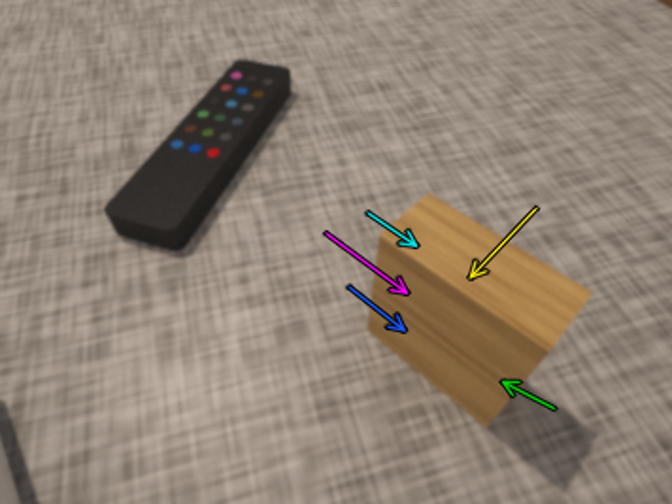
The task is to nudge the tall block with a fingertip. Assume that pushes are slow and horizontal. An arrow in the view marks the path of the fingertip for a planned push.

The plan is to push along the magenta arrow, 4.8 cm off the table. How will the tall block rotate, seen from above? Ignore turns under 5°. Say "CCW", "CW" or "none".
CCW
